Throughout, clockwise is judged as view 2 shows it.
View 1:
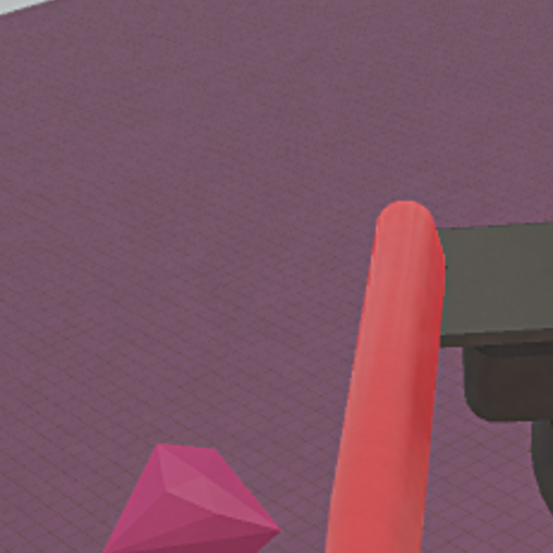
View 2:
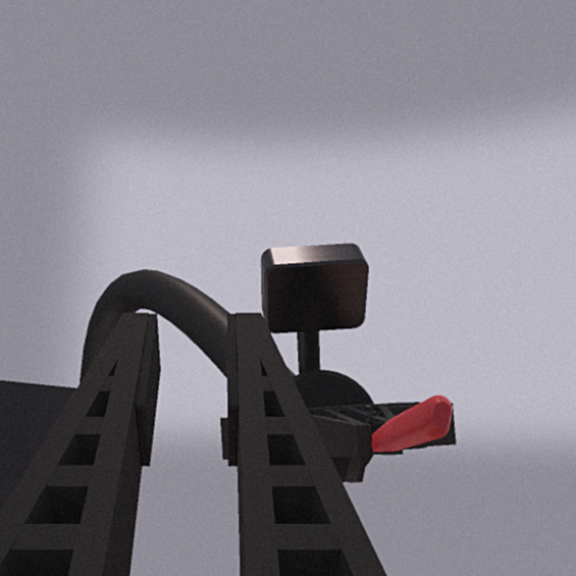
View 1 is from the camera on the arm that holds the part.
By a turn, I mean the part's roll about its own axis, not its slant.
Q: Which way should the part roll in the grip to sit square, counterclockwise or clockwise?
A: counterclockwise

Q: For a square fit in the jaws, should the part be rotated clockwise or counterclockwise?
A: counterclockwise
